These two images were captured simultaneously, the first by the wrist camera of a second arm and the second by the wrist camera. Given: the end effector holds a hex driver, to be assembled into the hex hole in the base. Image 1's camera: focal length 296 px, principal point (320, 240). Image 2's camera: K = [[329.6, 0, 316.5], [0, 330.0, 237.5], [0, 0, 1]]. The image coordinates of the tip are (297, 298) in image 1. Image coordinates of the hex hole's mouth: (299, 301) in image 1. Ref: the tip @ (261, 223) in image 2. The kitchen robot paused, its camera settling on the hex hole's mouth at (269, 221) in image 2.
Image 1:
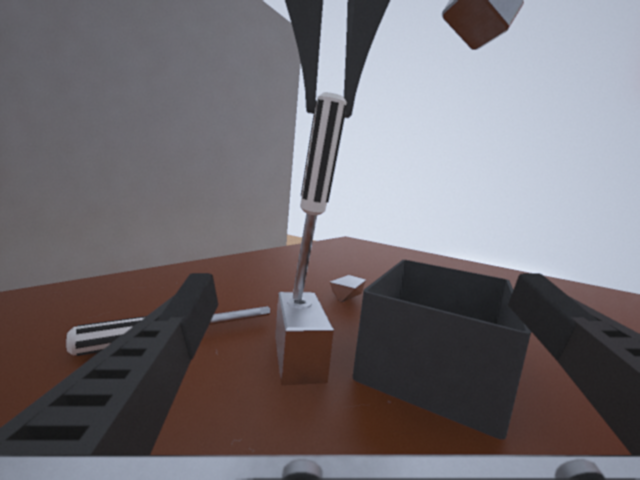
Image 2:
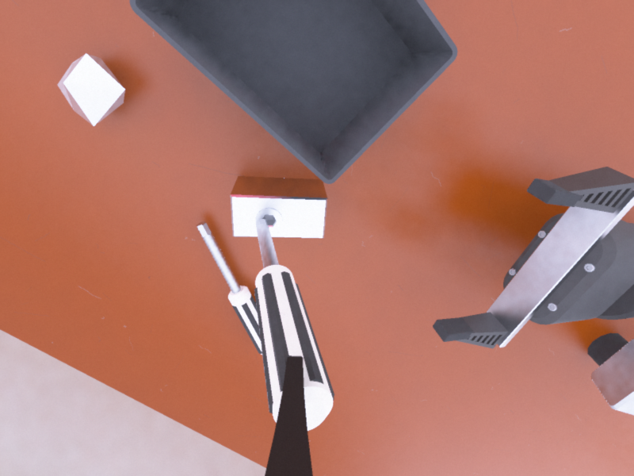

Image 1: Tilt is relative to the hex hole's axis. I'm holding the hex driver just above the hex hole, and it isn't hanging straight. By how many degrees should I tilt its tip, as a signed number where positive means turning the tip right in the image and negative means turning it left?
4°
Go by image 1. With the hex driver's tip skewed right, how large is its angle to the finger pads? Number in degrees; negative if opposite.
-4
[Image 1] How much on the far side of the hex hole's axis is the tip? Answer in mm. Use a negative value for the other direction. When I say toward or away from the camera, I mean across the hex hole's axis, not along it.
4.8
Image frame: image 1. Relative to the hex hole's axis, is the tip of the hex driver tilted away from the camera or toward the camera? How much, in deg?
8° away
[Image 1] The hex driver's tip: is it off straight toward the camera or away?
Away, by 8°.
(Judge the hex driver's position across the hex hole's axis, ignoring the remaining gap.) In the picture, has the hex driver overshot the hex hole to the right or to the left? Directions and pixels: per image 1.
It has overshot to the left.
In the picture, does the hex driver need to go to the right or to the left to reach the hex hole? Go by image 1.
It needs to go to the right.
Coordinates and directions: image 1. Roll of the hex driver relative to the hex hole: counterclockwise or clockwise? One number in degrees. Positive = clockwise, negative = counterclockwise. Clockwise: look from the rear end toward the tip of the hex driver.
6
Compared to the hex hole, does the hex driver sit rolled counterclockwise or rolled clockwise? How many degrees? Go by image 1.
6° clockwise
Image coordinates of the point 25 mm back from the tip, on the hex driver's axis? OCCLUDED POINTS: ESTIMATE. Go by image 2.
(265, 239)
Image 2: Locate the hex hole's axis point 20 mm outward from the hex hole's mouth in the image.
(267, 234)
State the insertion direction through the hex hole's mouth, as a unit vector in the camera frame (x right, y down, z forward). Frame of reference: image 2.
[-0.08, -0.48, 0.87]
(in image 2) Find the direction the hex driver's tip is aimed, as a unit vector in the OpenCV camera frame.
[-0.24, -0.43, 0.87]
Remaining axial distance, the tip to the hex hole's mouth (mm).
1.1 mm
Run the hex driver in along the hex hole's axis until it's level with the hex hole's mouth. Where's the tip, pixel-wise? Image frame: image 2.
(261, 222)
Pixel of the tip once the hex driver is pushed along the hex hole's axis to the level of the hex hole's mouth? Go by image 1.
(297, 299)
